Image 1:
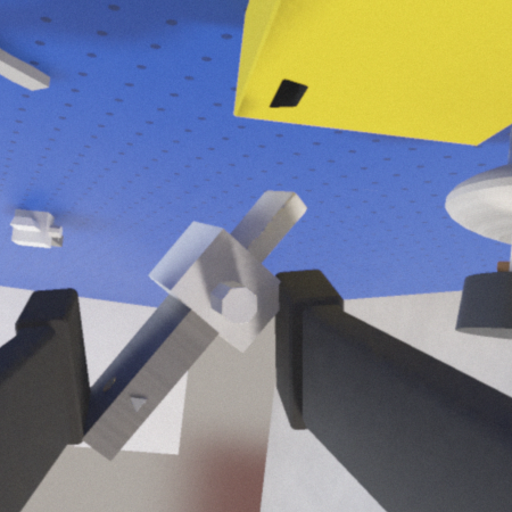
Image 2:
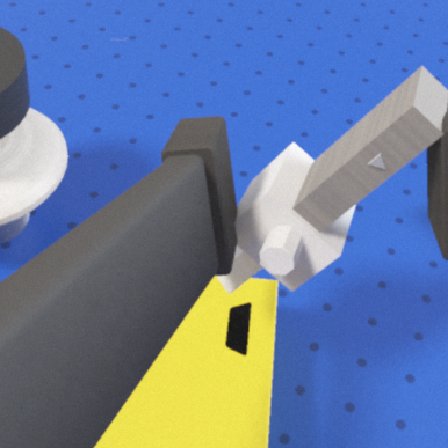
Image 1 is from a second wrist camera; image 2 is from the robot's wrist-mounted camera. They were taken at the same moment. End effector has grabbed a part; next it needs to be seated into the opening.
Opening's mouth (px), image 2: (238, 327)
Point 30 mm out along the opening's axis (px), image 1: (271, 243)
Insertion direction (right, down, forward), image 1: [0.12, -0.99, 0.03]
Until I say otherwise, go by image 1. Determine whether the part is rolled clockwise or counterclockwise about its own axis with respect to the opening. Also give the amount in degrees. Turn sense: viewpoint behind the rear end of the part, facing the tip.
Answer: 17° clockwise
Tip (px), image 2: (231, 267)
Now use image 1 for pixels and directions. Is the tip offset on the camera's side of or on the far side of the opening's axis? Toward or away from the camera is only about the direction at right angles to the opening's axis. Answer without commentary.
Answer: Far side
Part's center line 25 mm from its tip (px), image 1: (209, 293)
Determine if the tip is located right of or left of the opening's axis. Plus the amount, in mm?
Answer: 2.3 mm right
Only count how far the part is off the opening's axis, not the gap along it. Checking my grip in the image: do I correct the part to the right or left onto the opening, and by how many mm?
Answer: Left, 2.3 mm
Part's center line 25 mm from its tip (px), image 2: (300, 209)
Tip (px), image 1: (288, 199)
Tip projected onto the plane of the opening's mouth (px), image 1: (299, 103)
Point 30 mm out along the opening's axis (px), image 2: (244, 254)
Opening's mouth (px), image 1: (288, 95)
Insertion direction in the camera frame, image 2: [-0.11, 0.70, 0.71]
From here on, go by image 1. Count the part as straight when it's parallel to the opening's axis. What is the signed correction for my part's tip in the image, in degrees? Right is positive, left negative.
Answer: -33°
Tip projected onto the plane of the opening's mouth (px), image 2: (228, 313)
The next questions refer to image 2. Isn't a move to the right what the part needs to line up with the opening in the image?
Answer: Yes
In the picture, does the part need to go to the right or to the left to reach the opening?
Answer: It needs to go to the right.
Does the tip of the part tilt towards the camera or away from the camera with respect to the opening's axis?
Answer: Towards
